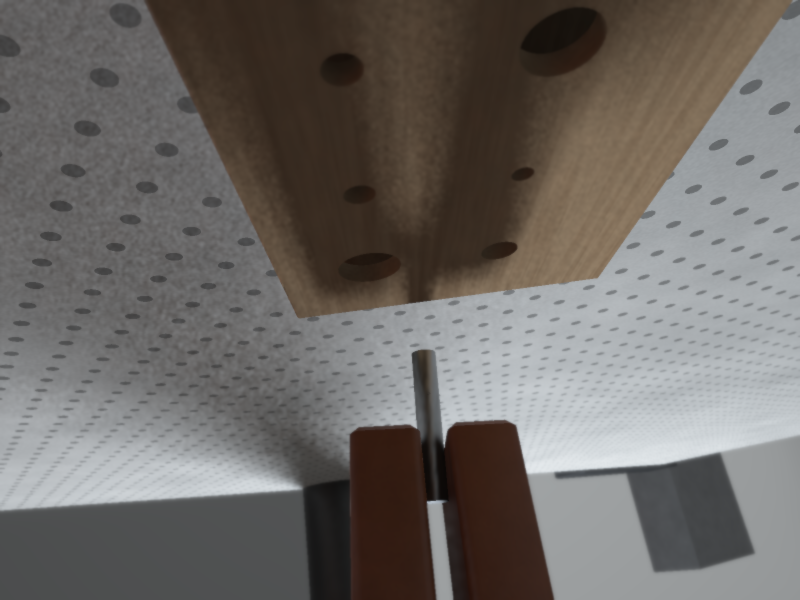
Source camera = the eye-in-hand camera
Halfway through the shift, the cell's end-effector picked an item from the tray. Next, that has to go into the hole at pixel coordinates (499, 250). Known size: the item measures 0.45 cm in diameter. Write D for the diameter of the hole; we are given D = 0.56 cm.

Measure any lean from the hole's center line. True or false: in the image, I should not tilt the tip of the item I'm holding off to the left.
False
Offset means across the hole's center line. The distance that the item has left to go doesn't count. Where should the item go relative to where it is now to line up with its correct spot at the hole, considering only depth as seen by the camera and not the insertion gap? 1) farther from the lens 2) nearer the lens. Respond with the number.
2
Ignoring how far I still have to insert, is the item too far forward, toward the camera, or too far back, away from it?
It's too far back.
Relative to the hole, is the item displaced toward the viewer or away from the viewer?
Away from the viewer
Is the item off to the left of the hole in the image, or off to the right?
It's off to the left.
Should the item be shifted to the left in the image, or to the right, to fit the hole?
It should be shifted to the right.
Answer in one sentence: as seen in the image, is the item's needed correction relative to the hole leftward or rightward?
Its needed correction is rightward.
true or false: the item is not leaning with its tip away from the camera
false
